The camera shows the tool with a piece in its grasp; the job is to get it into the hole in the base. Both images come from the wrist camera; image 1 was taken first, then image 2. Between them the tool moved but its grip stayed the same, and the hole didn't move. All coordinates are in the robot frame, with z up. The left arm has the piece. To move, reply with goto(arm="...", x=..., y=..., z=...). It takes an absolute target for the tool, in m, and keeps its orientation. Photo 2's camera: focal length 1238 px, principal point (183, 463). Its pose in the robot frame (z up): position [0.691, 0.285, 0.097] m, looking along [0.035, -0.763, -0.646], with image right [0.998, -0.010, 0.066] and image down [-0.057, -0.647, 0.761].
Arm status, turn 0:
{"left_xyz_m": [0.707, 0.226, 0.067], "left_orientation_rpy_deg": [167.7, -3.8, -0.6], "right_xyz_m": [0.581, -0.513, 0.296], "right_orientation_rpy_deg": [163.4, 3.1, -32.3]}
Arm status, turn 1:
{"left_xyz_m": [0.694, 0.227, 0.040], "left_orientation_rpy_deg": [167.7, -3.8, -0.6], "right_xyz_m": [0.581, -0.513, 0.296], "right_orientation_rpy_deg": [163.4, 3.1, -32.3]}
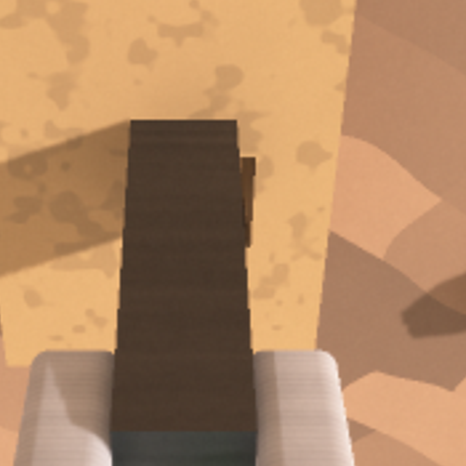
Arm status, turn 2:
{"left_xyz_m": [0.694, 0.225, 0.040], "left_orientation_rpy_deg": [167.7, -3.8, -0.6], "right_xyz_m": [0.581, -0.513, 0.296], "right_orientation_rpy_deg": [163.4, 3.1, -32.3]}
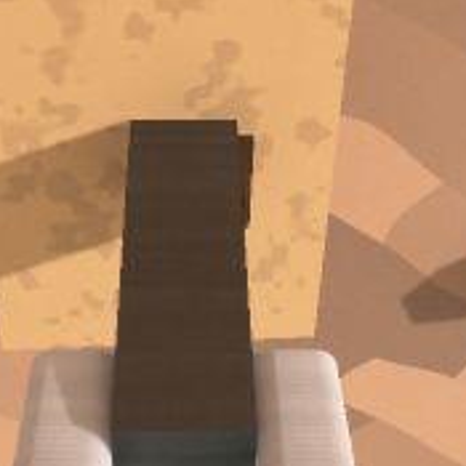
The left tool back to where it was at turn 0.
goto(arm="left", x=0.707, y=0.226, z=0.067)
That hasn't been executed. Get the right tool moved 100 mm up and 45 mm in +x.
goto(arm="right", x=0.626, y=-0.513, z=0.396)
